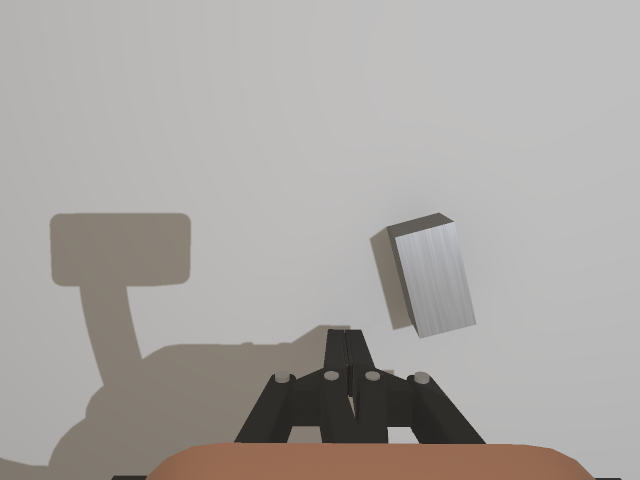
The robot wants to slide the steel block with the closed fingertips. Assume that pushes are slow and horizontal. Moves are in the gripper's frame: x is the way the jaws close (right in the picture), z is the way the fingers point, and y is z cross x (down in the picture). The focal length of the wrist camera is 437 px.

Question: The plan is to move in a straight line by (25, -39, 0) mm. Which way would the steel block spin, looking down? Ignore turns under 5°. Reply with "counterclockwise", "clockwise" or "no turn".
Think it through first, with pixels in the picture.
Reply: The push goes from (344, 343) to (412, 250).
In the picture, it goes mostly up.
The center of mass is at (429, 273).
The push's line passes left of the center of mass.
Pushing up, left of the center of mass, turns it clockwise.
Answer: clockwise

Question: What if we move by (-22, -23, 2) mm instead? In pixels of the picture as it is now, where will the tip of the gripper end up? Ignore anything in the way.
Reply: (290, 285)

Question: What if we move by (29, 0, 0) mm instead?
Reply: (415, 343)

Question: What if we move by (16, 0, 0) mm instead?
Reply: (383, 343)

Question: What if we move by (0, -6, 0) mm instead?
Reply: (344, 328)

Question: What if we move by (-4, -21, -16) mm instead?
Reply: (337, 308)
